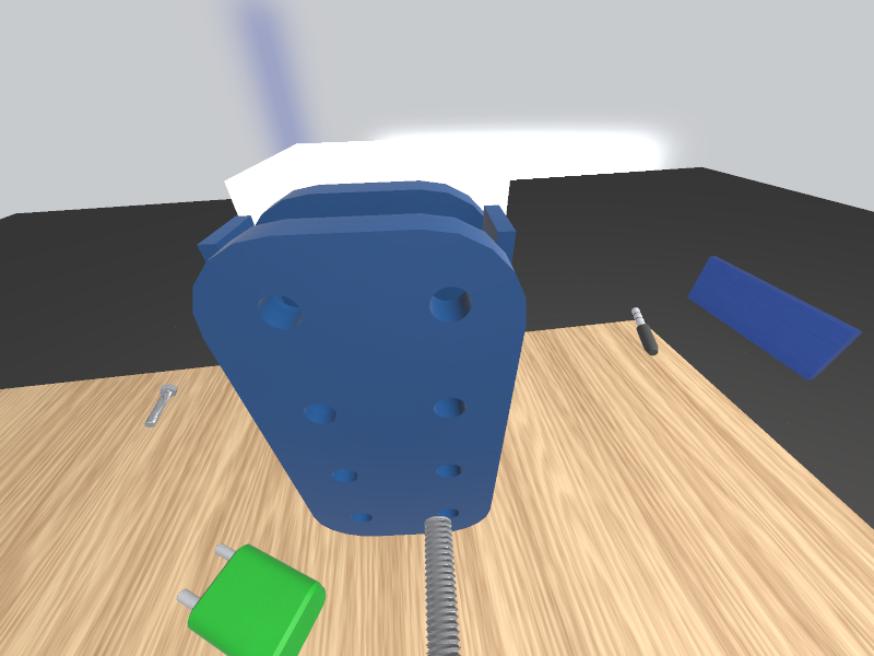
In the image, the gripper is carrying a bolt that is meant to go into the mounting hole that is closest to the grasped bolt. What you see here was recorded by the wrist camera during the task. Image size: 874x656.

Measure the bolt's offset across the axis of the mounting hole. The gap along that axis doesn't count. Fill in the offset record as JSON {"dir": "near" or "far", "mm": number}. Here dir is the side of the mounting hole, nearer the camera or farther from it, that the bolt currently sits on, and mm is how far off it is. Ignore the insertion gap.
{"dir": "near", "mm": 7.3}
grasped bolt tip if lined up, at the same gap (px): (454, 533)
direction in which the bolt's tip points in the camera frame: [-0.03, -0.62, 0.78]
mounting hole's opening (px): (449, 471)
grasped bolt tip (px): (437, 521)
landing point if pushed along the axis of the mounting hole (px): (434, 457)
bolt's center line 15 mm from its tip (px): (441, 610)
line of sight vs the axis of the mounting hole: 62 degrees
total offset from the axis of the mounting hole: 8.1 mm
